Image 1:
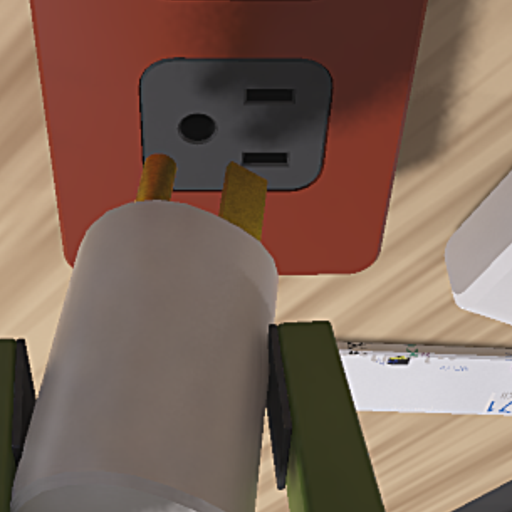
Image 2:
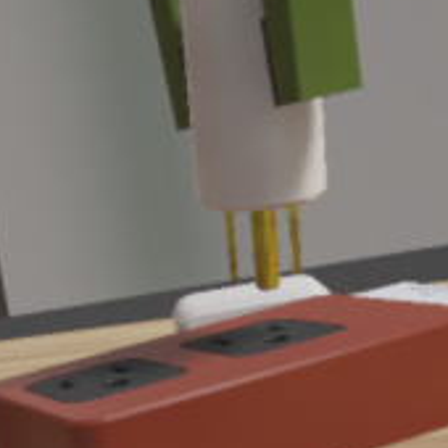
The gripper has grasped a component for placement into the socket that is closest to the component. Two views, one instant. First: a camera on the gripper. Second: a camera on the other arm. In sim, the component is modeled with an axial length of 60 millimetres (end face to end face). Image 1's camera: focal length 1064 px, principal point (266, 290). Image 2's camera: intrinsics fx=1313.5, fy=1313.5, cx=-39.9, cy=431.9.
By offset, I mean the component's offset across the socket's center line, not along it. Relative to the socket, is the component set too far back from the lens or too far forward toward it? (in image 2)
Too far forward toward the lens, 5.7 mm.
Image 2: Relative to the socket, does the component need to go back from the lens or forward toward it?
Back from the lens, 5.7 mm.
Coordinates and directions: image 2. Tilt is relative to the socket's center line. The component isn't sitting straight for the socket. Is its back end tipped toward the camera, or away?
Toward
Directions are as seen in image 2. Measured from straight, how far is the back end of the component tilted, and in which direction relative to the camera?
7°, toward the camera
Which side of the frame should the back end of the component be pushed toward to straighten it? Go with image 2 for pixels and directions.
Left
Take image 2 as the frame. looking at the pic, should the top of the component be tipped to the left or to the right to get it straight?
left
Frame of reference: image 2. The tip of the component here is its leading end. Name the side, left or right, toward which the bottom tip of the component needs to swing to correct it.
right
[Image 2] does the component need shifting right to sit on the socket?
no
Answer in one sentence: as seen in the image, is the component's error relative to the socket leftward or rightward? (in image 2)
Its error is rightward.
